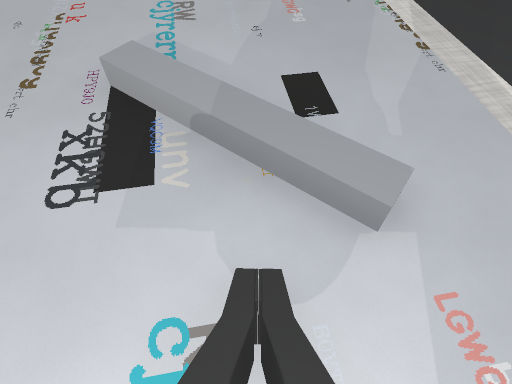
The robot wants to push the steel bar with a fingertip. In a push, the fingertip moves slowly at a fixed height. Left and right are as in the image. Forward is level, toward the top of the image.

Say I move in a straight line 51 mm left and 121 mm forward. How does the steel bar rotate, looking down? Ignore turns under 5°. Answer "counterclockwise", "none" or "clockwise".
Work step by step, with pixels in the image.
The push goes from (258, 288) to (171, 89).
In the image, it goes mostly up.
The center of mass is at (232, 118).
The push's line passes left of the center of mass.
Pushing up, left of the center of mass, turns it clockwise.
Answer: clockwise
